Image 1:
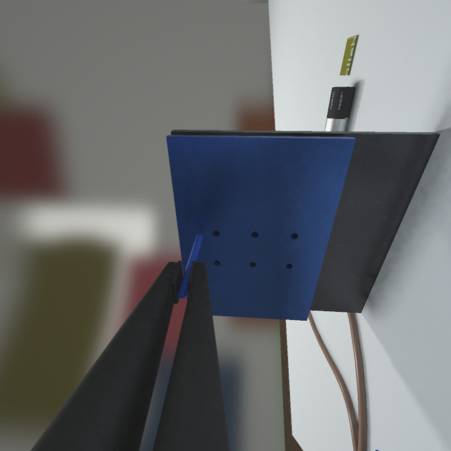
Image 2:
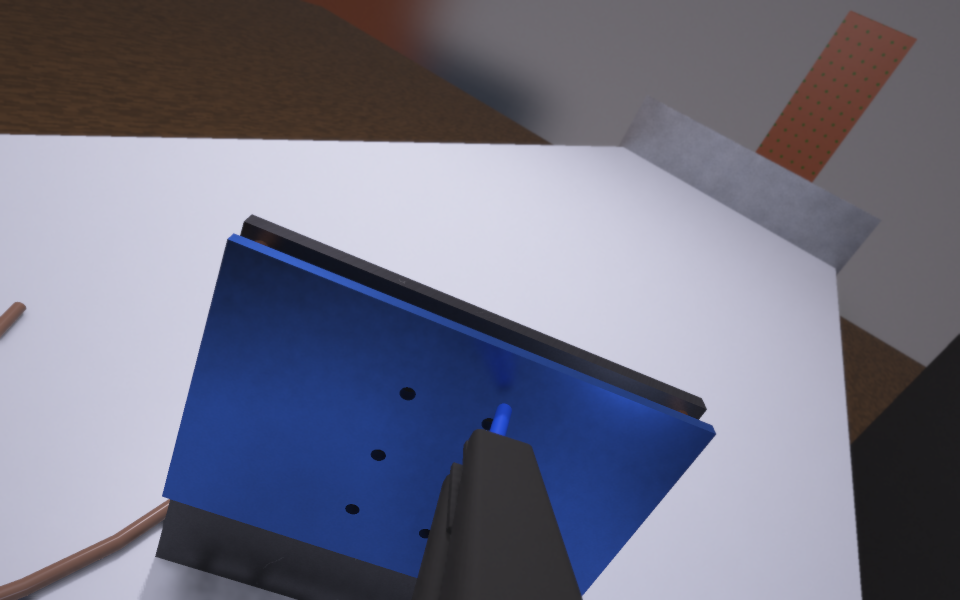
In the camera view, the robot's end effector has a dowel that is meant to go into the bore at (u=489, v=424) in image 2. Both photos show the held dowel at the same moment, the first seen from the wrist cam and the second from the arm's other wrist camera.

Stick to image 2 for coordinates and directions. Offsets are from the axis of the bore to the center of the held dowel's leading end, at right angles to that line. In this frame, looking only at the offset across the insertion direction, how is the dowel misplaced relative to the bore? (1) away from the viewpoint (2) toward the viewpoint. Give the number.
2
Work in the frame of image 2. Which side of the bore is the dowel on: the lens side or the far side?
the lens side
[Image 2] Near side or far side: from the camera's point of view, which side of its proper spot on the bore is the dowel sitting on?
Near side
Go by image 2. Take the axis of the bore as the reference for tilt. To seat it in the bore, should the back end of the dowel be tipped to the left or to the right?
right
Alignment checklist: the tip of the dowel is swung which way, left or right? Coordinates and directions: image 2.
right
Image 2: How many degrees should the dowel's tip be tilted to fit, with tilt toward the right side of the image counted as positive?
-8°
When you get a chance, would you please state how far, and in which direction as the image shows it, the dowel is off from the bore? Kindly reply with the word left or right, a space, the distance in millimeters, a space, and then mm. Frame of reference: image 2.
right 4.1 mm
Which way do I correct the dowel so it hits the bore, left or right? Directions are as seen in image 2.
left
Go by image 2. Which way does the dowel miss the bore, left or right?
right
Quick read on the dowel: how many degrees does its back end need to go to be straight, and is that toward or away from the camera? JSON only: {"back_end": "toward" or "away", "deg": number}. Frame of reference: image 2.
{"back_end": "away", "deg": 8}
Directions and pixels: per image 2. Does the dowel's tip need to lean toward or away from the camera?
It needs to lean toward the camera.
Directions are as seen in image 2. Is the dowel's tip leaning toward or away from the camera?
It's leaning away from the camera.
